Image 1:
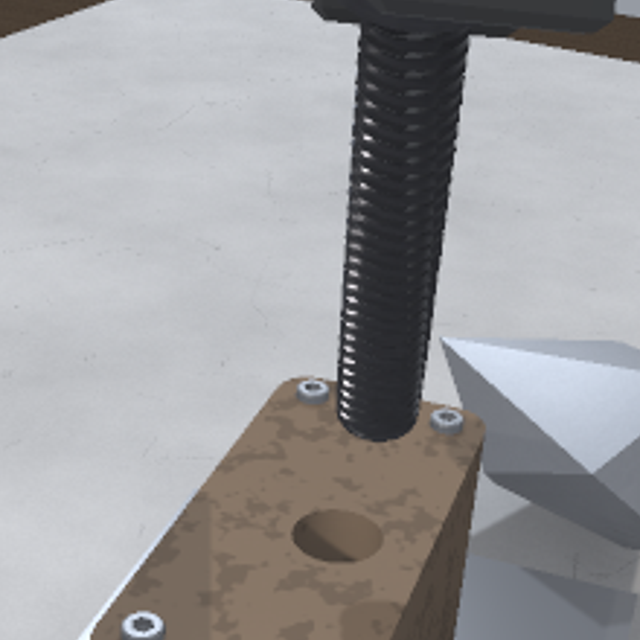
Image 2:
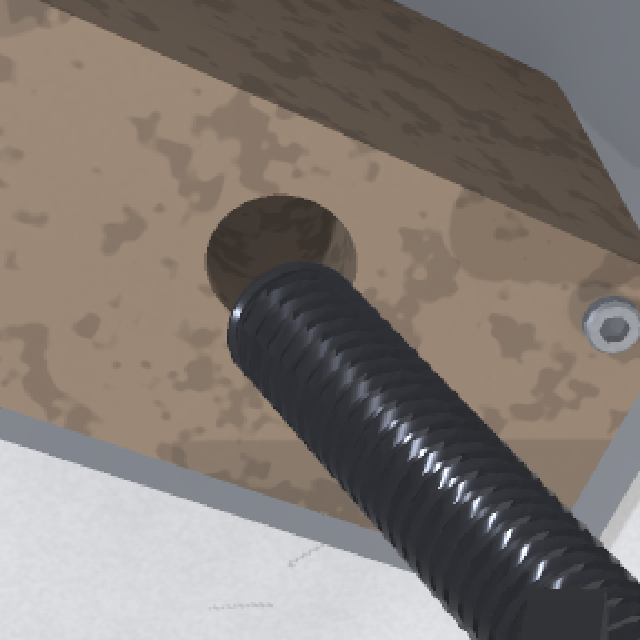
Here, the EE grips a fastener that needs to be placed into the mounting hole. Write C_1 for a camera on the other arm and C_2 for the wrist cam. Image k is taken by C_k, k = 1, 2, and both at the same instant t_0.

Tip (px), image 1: (377, 411)
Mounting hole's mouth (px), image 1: (337, 535)
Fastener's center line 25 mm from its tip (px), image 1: (393, 251)
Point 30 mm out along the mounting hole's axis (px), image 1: (355, 315)
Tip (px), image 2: (291, 321)
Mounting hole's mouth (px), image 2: (282, 263)
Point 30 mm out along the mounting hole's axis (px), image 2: (330, 459)
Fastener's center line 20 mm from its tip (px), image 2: (425, 469)
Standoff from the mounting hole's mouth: 17 mm
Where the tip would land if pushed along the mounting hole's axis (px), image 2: (266, 219)
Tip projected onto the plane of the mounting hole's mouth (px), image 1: (365, 530)
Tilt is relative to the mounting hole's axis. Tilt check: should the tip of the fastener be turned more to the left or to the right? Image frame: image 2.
right
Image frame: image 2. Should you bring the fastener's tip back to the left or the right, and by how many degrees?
The right, 17°
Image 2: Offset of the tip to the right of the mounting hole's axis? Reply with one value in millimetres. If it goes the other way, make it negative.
0
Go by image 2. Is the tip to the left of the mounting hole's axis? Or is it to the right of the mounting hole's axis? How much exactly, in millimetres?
0 mm
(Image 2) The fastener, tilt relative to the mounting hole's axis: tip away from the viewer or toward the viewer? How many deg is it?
7° toward
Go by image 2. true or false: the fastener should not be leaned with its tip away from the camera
false
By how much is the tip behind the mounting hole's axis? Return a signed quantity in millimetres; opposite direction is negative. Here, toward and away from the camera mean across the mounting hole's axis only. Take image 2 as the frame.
-4
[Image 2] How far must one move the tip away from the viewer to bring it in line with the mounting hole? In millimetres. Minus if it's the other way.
4
